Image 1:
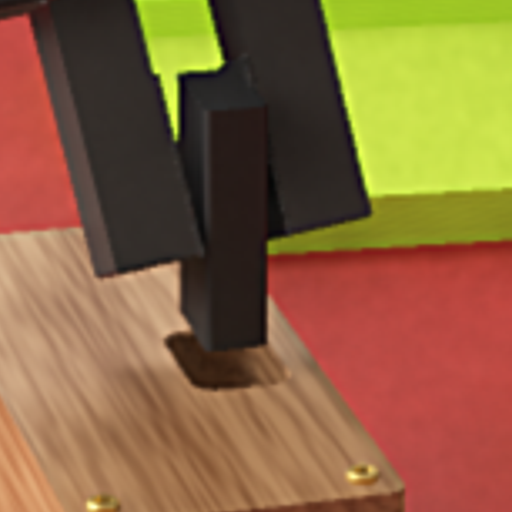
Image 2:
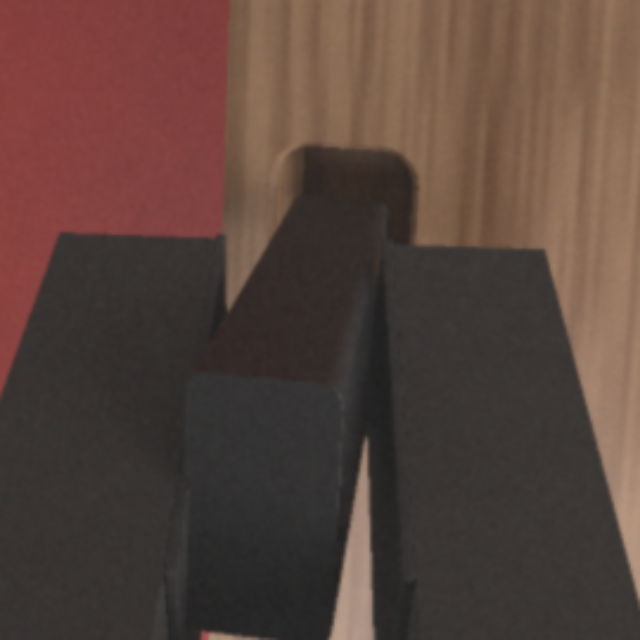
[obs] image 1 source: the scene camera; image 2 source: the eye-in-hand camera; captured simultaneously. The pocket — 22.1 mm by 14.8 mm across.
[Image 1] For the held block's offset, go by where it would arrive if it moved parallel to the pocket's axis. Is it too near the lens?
No

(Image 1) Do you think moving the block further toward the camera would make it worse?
No

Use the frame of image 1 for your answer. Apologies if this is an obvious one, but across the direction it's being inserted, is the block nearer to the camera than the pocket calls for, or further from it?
further
